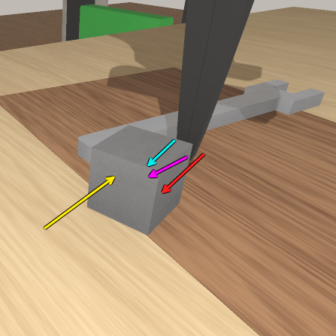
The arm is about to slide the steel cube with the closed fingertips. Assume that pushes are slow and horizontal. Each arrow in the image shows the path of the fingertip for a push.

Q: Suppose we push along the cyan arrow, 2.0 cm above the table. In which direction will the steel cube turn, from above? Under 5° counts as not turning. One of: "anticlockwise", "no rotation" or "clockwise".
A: no rotation
